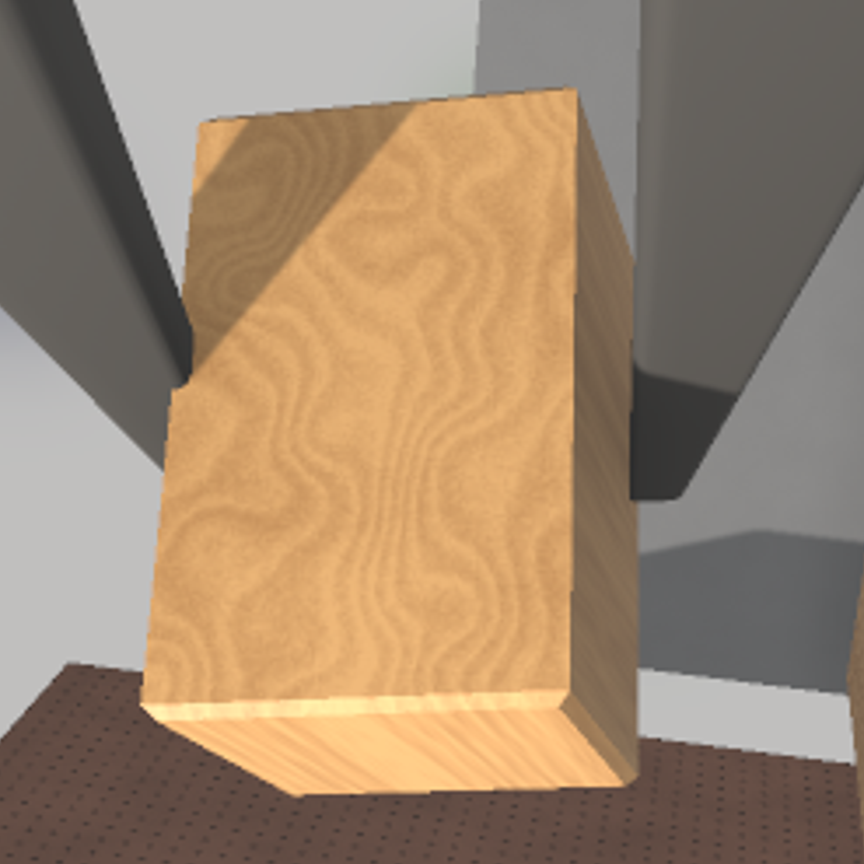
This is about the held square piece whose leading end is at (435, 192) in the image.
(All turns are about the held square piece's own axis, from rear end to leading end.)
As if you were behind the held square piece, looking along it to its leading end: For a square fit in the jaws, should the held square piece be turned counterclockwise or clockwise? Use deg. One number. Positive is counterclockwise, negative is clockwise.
-10

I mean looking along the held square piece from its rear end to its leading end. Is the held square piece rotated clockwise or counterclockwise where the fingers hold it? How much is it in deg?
counterclockwise, 10°
